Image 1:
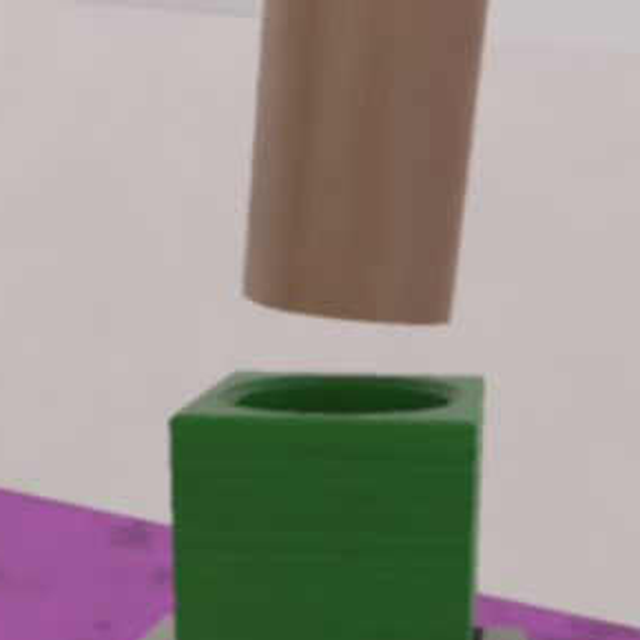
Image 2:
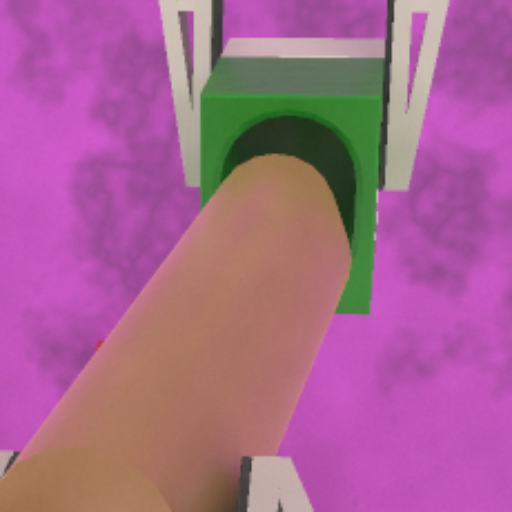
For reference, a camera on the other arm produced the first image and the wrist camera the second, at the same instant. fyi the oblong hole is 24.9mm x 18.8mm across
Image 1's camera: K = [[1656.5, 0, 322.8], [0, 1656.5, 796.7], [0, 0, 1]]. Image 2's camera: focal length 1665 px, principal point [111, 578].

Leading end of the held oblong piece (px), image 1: [344, 307]
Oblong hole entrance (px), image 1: [341, 393]
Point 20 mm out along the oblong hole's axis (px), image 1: [343, 146]
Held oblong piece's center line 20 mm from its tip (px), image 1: [368, 56]
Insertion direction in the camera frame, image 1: [-0.01, 0.93, 0.36]
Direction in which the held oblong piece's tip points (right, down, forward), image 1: [-0.09, 0.93, 0.37]
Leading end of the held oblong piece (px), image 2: [282, 237]
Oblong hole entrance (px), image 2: [286, 207]
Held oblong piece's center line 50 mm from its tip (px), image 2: [211, 364]
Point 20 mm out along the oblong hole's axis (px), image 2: [276, 249]
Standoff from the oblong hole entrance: 7 mm
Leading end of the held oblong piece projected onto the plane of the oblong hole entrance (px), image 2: [286, 222]
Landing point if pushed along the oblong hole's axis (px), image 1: [343, 390]
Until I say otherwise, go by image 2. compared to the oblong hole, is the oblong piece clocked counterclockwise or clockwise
counterclockwise
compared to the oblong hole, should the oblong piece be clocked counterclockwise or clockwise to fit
clockwise
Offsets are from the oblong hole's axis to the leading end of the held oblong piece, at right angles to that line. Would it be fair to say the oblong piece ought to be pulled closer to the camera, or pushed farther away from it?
pulled
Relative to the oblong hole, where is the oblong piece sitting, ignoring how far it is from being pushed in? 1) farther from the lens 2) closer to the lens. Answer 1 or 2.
1
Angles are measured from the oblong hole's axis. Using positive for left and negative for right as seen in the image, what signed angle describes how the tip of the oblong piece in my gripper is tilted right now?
-5°
